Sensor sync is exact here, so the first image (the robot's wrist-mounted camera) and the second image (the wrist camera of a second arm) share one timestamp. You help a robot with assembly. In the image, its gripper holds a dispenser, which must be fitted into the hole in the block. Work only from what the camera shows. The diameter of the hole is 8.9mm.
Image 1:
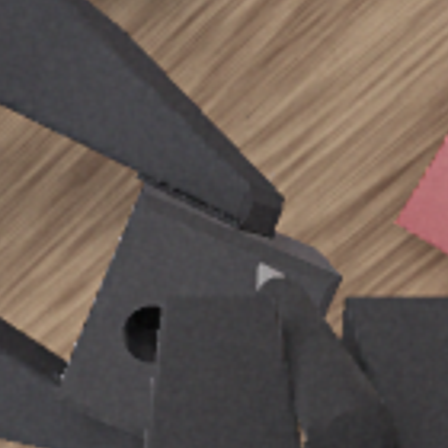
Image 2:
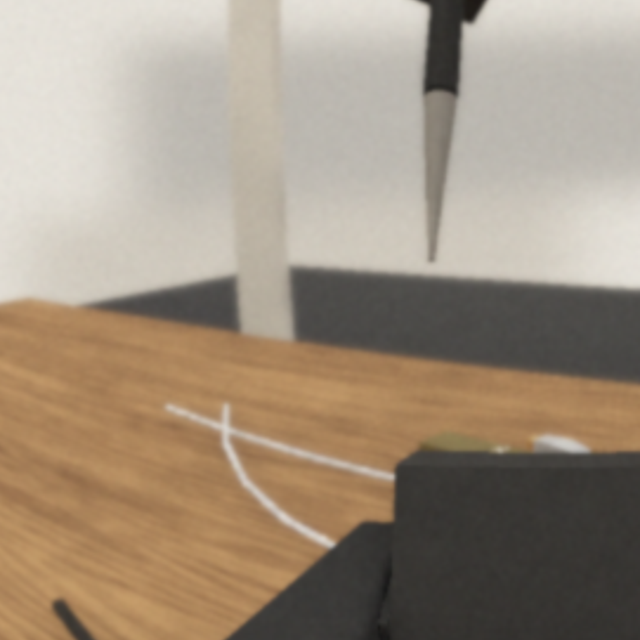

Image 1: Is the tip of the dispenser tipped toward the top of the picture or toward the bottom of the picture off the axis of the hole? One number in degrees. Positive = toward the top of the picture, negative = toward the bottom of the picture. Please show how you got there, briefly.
Tip at (262, 267)
50 mm back along its center line: (305, 347)
If it were straight, that would be at (305, 351)
The difference has a component of 3.9 px toward the top of the picture
At about 11.54 px/mm, that's 3.9 / 11.54 = 0.3 mm
Its tail end leans asin(0.3 / 50) = 0° that way
Answer: 0
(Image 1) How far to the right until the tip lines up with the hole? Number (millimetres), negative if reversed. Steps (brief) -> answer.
Tip at (262, 267), hole at (152, 334)
Gap along the axis ≈ 28.3 mm
Pushed straight in, it lands at (248, 240)
Its miss has a component of 96.3 px to the right
Scale that way ≈ 6.63 px/mm
Offset = 96.3 / 6.63 = 14.5 mm
Answer: -14.5
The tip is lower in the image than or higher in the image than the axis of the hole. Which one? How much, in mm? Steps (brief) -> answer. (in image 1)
Tip at (262, 267), hole at (152, 334)
Gap along the axis ≈ 28.3 mm
Pushed straight in, it lands at (248, 240)
Its miss has a component of 93.7 px toward the top of the picture
Scale that way ≈ 6.55 px/mm
Offset = 93.7 / 6.55 = 14.3 mm
Answer: Higher, 14.3 mm
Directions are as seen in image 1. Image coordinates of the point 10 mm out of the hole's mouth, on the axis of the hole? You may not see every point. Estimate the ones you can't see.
(150, 348)
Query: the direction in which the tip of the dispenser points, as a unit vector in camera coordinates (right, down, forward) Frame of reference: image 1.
[0.00, -0.13, 0.99]
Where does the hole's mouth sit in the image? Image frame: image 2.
(570, 461)
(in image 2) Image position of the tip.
(431, 261)
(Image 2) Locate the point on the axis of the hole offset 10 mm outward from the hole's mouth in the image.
(570, 380)
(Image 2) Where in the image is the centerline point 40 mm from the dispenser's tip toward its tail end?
(445, 22)
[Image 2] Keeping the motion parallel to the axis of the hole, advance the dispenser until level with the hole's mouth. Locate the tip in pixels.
(422, 467)
